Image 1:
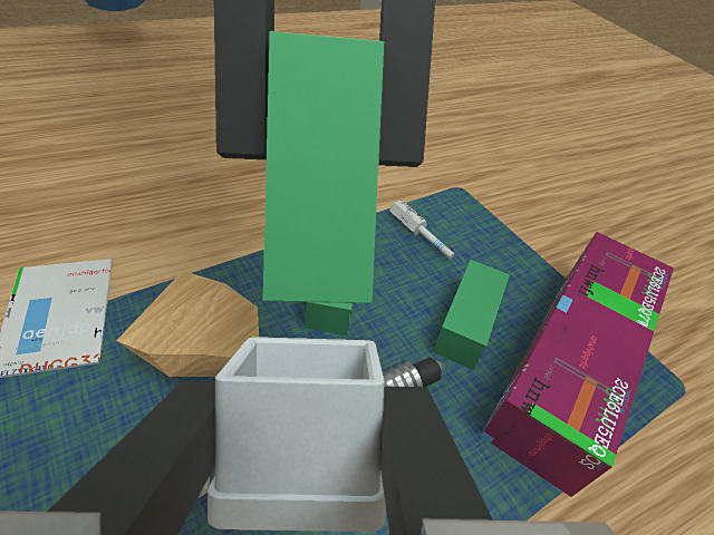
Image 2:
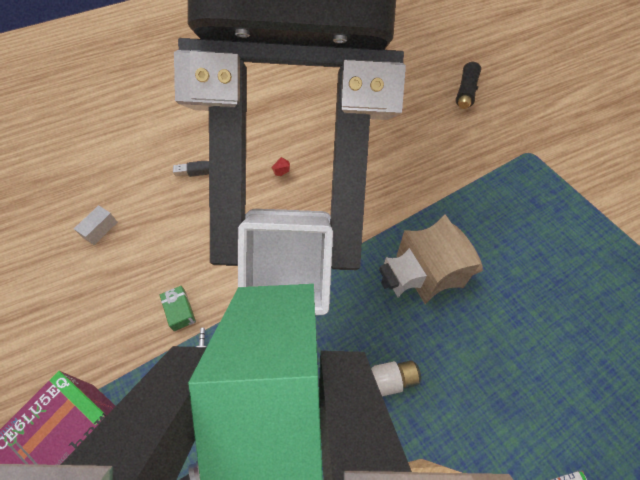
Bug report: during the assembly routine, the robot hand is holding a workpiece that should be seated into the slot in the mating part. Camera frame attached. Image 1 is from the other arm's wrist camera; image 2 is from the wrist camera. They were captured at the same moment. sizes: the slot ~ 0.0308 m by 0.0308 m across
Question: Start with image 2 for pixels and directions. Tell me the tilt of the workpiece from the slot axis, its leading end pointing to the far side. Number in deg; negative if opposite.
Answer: -1

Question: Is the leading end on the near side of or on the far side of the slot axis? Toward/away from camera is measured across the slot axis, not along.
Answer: Far side

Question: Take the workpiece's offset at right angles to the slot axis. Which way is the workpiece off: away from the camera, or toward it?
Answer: away

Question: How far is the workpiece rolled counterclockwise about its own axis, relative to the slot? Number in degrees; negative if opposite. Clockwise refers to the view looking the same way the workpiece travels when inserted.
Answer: 5

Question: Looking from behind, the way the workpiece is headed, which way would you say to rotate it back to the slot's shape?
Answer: Clockwise.

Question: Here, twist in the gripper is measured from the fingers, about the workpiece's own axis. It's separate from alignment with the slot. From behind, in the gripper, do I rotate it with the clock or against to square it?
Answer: with

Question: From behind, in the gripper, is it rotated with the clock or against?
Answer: against
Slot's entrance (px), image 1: (306, 356)
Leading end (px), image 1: (316, 294)
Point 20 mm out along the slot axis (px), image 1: (308, 278)
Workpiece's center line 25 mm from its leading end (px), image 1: (319, 205)
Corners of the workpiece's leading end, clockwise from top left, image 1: (270, 286), (359, 288), (372, 303), (262, 301)
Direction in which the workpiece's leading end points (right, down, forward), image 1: [-0.04, 1.00, 0.09]
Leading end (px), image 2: (278, 320)
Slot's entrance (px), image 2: (284, 270)
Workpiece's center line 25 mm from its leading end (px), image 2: (272, 351)
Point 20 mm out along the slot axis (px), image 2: (281, 285)
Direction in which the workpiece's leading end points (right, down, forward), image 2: [-0.03, -0.21, 0.98]
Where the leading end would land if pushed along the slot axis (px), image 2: (280, 307)
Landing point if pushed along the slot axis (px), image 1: (315, 340)
